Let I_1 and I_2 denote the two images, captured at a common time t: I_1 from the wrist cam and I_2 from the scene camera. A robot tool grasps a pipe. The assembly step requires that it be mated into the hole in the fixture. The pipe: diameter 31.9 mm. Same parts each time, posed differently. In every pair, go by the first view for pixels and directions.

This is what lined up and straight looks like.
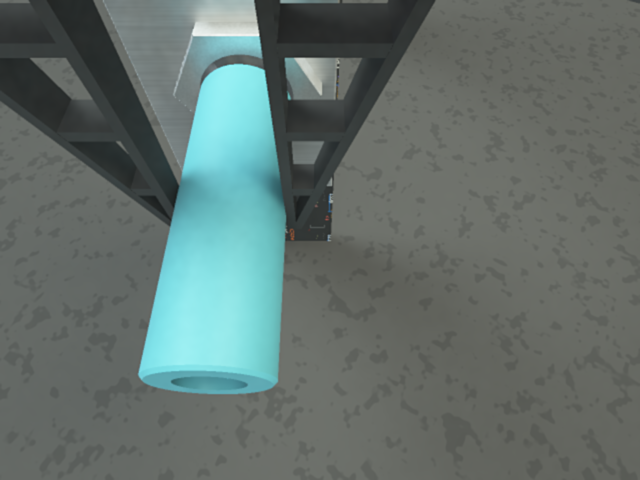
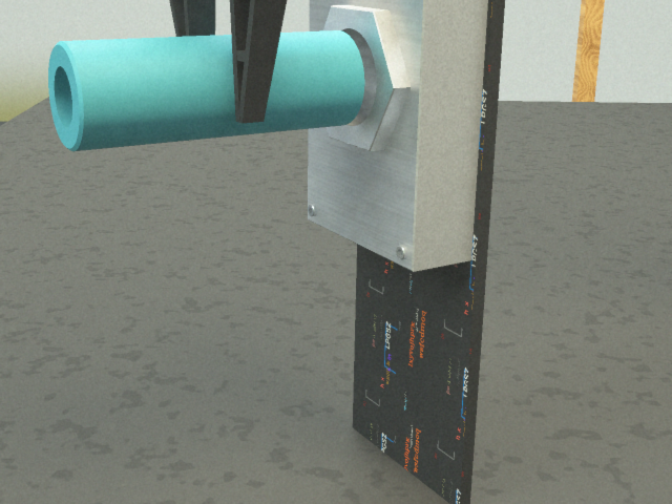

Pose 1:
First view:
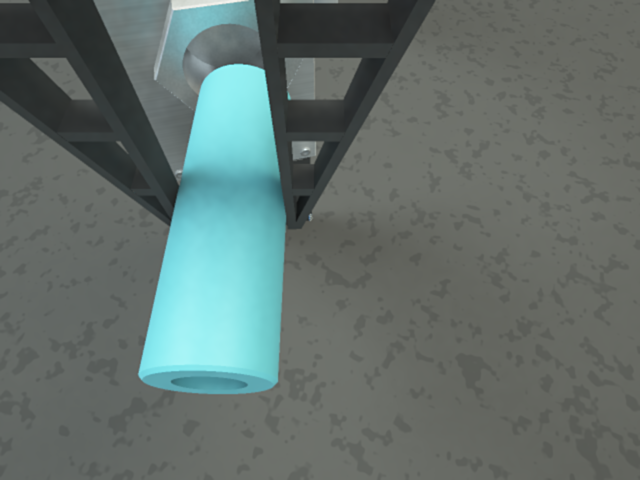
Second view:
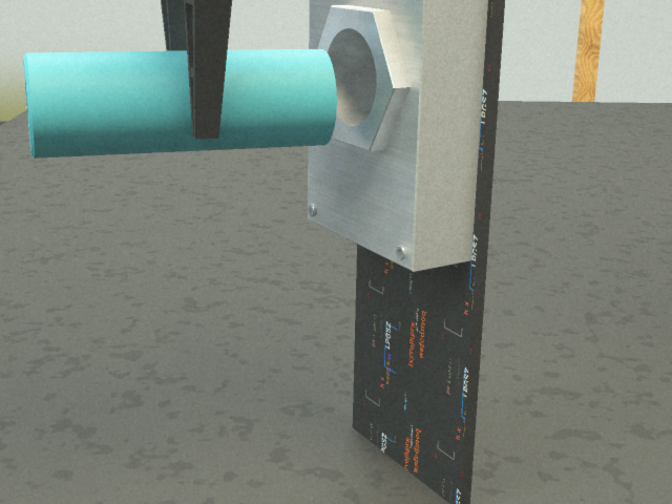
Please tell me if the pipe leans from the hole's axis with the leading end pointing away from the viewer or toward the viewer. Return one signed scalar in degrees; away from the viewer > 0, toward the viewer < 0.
0

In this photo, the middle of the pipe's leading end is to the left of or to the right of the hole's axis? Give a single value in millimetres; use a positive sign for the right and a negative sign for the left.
2.7

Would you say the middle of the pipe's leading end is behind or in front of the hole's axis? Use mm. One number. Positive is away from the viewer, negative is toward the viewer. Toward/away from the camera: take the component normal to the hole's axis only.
5.5

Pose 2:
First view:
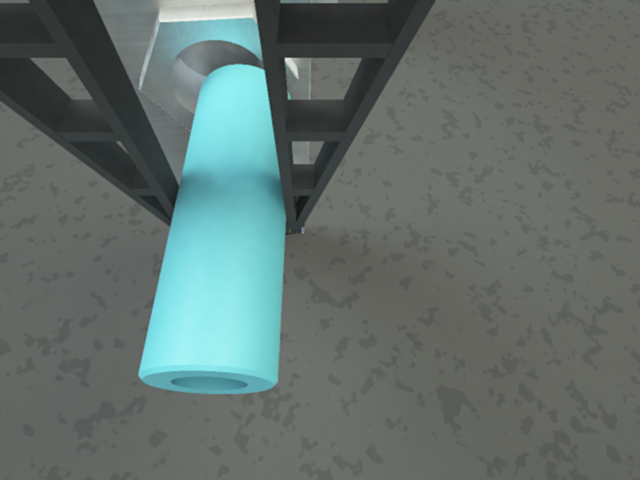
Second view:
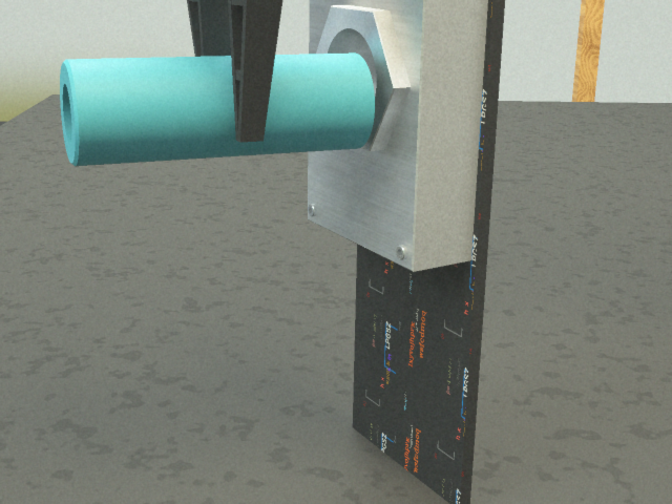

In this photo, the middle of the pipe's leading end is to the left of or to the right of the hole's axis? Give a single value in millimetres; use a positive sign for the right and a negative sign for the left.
8.2

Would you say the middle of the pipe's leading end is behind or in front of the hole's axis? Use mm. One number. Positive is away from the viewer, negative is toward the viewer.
6.1
